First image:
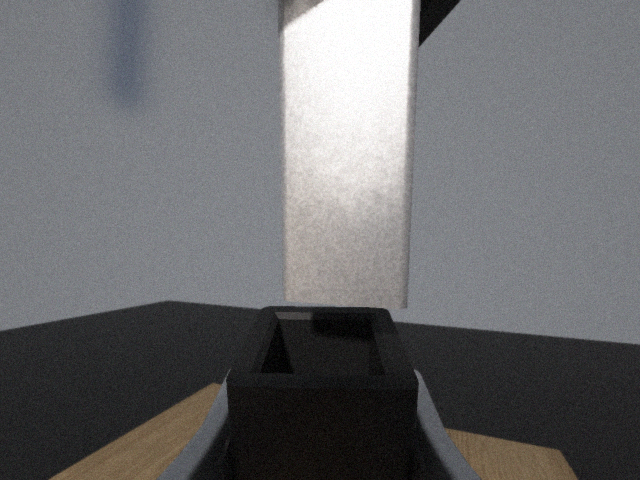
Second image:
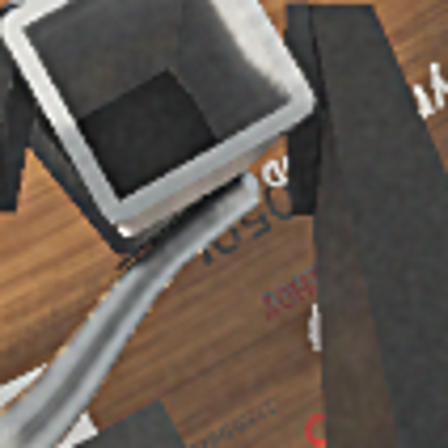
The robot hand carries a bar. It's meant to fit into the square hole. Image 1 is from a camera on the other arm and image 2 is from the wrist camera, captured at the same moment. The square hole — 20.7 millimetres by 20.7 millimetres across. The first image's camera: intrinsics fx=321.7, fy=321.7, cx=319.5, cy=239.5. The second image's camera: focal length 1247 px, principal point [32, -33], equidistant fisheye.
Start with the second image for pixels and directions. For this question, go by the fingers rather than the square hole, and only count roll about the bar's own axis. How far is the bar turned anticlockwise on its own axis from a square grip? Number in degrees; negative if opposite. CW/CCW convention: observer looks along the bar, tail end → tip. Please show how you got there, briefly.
Across its tip, its midline runs from [91, 178] to [212, 109]
Square in the fingers, that would run from [82, 143] to [222, 144]
So it's rolled about 30° anticlockwise
=> 30

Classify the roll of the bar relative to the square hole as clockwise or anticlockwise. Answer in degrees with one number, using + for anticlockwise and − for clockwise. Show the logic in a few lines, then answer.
Across its tip, its midline runs from [91, 178] to [212, 109]
Matched to the square hole, that would run from [98, 188] to [205, 99]
So it's rolled about 10° clockwise
=> -10

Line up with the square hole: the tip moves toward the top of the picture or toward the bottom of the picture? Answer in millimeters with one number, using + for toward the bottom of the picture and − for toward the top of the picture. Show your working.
Tip at [152, 144], square hole at [135, 123]
Gap along the axis ≈ 10.5 mm
Pushed straight in, it lands at [154, 148]
Its miss has a component of 24.7 px toward the bottom of the picture
Scale that way ≈ 6.58 px/mm
Offset = 24.7 / 6.58 = 3.8 mm
=> -3.8

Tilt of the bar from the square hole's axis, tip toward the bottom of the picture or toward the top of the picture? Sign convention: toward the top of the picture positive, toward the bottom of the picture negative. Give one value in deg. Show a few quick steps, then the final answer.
Tip at [152, 144]
50 mm back along its center line: [154, 101]
If it were straight, that would be at [135, 118]
The difference has a component of 16.5 px toward the top of the picture
At about 9.64 px/mm, that's 16.5 / 9.64 = 1.7 mm
Its tail end leans asin(1.7 / 50) = 2° that way, so its tip points toward the bottom of the picture
=> -2

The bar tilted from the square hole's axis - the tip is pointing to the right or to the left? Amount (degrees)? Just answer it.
left, 2°

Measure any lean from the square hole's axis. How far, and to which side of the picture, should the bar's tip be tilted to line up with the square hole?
2° to the right

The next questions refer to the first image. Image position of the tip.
[349, 286]

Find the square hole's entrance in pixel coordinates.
[323, 337]

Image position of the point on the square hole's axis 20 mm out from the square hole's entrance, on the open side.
[323, 236]

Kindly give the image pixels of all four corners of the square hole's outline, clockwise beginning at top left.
[278, 314], [370, 315], [386, 371], [258, 368]

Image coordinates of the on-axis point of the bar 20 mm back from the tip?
[350, 177]

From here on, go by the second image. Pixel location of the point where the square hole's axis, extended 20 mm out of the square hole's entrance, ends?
[127, 113]

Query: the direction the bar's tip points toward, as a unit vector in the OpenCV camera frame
[0.09, 0.23, 0.97]

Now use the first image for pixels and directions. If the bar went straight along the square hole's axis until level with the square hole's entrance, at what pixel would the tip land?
[348, 338]

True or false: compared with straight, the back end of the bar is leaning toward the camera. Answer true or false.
false
